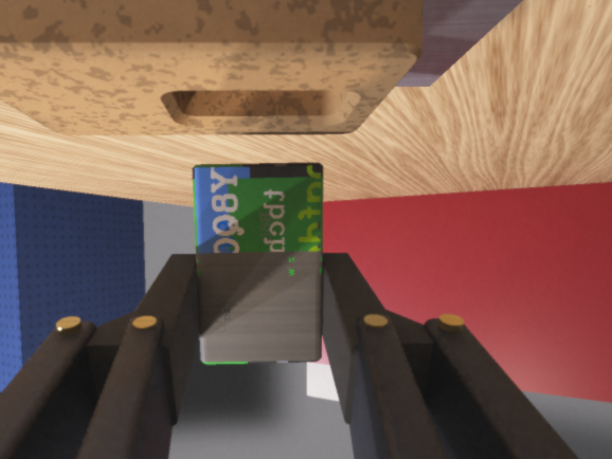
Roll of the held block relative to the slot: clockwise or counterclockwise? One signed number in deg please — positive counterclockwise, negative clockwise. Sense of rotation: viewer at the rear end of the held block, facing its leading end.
1.0

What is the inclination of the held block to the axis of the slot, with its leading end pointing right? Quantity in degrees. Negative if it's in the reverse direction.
-0.5

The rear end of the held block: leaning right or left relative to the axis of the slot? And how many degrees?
right, 0.5 deg

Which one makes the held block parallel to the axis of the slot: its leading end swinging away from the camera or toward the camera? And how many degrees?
away, 6.5 deg

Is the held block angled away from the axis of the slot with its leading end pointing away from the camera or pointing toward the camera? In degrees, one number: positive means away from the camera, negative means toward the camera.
-6.5

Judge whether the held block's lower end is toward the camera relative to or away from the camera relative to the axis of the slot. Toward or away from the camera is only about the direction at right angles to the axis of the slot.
away

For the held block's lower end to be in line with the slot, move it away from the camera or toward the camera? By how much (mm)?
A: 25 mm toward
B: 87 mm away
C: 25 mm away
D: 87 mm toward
A
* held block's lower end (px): (257, 165)
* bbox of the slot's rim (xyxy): [167, 93, 354, 124]
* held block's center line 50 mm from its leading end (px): (260, 334)
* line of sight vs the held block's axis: 85.6 deg
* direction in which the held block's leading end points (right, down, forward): [-0.02, -0.98, -0.18]
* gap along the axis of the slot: 7 mm
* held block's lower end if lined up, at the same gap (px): (260, 143)
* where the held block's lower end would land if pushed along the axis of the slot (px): (257, 139)
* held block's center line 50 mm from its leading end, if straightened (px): (259, 339)
